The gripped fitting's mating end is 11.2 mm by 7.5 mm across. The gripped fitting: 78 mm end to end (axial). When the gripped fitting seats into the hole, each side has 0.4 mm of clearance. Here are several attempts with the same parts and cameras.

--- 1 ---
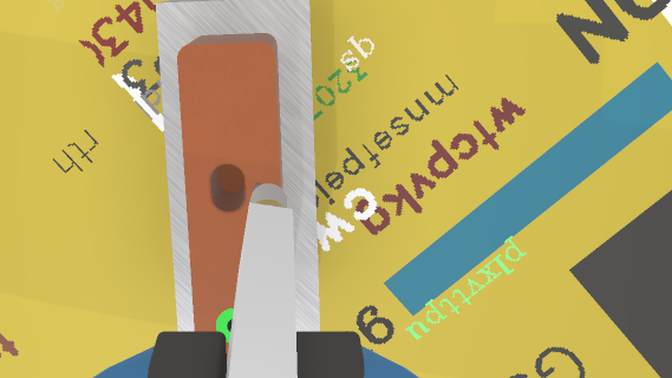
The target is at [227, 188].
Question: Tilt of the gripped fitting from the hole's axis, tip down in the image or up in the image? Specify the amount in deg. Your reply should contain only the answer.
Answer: 5° up
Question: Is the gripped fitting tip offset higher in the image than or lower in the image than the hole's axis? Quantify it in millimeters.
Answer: 4.2 mm higher
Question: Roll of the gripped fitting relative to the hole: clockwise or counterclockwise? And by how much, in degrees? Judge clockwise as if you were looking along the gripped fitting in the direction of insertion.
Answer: 11° clockwise
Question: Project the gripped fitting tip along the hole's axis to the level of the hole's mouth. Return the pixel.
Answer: [270, 171]
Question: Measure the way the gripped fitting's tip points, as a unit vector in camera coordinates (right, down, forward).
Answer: [0.00, -0.27, 0.96]

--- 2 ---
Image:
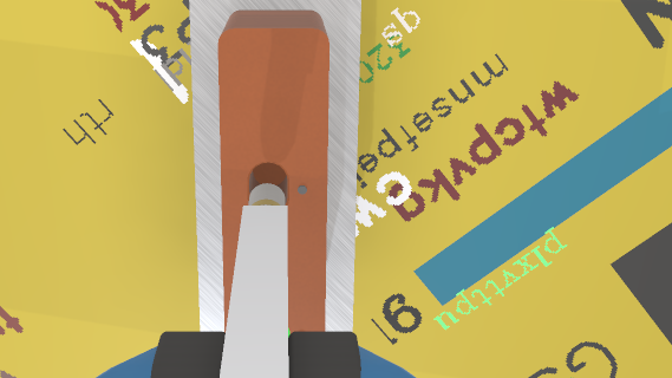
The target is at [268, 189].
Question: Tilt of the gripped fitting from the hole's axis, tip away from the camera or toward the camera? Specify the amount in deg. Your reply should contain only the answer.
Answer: 0°
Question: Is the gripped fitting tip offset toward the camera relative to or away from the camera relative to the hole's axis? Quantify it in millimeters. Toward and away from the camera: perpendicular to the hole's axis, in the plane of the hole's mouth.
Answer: 0.0 mm
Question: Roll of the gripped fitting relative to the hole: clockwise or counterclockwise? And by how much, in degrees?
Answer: 0°
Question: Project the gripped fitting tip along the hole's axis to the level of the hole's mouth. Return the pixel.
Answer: [268, 189]
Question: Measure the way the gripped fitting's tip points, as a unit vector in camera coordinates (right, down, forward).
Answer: [0.00, -0.27, 0.96]

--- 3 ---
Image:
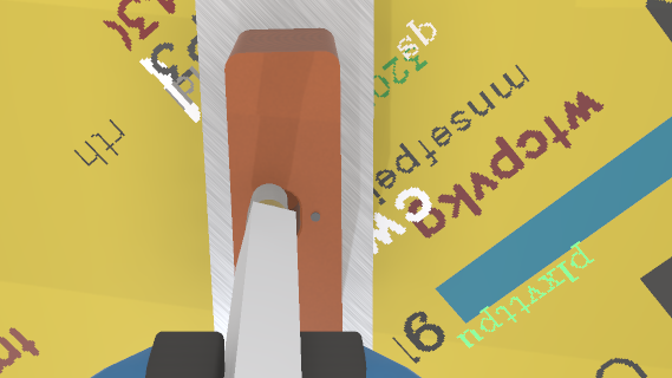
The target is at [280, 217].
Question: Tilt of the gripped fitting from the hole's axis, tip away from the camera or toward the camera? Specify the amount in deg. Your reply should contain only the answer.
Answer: 0°
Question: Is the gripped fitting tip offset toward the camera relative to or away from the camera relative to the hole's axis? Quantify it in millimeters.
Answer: 3.4 mm toward
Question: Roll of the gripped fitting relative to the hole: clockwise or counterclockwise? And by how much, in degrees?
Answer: 16° clockwise
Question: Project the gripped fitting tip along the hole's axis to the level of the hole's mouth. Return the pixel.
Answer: [267, 200]
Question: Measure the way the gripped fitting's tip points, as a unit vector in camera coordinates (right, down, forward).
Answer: [0.00, -0.27, 0.96]

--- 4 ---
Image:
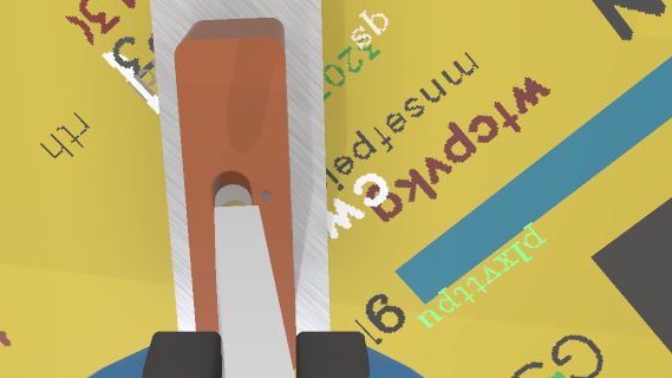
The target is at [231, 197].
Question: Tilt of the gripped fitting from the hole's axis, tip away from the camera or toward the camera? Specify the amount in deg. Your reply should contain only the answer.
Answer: 1° away
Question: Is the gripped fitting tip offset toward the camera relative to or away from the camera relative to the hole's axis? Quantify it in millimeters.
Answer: 2.3 mm toward
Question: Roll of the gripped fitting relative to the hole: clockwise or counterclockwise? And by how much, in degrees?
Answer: 2° clockwise
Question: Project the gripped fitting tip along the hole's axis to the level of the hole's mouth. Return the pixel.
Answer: [235, 188]
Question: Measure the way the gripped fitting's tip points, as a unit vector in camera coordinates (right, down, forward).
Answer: [-0.11, -0.27, 0.96]

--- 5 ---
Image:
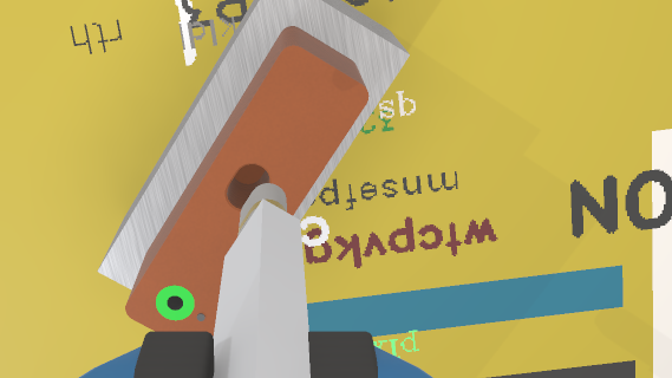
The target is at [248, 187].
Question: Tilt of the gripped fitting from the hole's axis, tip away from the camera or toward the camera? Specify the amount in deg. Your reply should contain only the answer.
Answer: 0°
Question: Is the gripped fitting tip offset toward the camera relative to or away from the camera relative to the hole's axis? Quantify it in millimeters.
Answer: 5.9 mm toward
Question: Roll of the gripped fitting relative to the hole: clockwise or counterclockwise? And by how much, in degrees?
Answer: 1° clockwise
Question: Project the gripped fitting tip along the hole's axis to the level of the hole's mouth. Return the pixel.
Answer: [265, 165]
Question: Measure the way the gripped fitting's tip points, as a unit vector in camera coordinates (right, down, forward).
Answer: [-0.01, -0.28, 0.96]

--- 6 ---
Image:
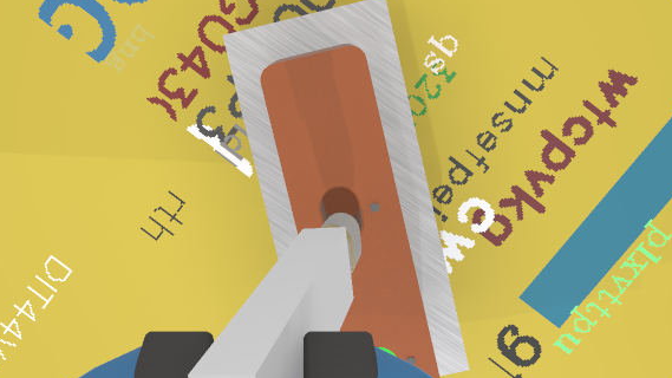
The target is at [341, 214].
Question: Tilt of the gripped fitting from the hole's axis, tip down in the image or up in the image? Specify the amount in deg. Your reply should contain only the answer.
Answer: 2° up
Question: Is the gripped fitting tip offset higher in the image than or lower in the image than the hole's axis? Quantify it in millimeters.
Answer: 2.3 mm lower
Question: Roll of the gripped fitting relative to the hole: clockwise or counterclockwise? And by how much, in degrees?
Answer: 7° clockwise
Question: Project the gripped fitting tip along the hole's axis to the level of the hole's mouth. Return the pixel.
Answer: [344, 225]
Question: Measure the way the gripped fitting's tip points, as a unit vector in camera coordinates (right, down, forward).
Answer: [0.24, -0.16, 0.96]

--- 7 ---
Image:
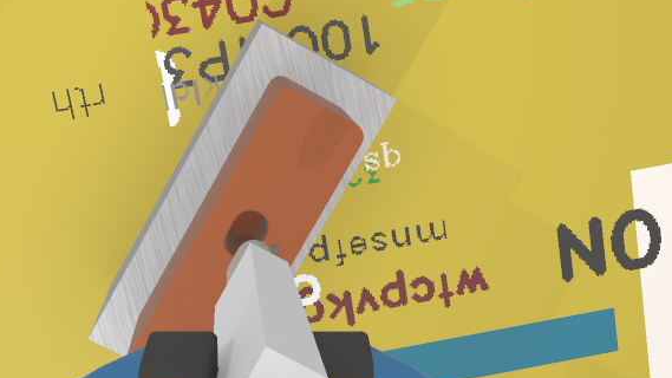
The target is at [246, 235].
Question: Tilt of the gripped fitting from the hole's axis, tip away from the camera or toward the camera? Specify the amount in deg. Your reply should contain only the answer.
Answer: 6° away
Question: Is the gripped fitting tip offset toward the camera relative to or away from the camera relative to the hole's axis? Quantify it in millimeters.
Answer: 0.2 mm toward
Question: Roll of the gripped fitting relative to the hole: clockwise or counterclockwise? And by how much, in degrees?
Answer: 0°
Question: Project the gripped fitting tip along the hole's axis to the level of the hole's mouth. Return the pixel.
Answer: [247, 234]
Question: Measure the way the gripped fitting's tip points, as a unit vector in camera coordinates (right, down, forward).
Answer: [-0.07, -0.06, 1.00]

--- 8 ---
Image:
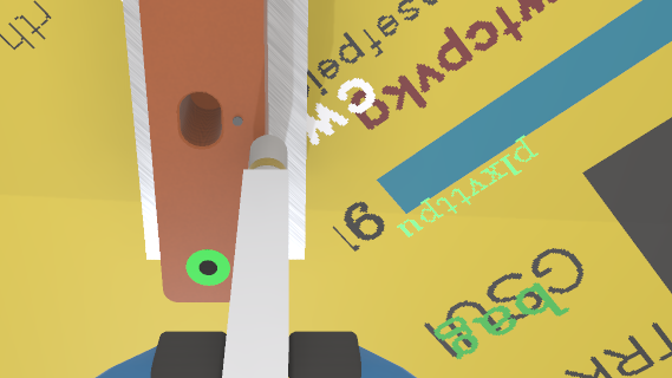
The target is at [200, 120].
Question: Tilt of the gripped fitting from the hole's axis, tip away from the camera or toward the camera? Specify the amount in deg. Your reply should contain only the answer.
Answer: 1° toward
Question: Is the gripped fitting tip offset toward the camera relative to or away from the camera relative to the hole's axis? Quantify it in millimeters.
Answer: 5.1 mm away
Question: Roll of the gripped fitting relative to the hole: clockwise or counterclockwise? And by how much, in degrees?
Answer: 0°
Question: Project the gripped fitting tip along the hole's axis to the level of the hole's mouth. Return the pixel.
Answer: [269, 151]
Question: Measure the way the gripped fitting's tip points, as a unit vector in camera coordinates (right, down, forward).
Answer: [0.01, -0.46, 0.89]
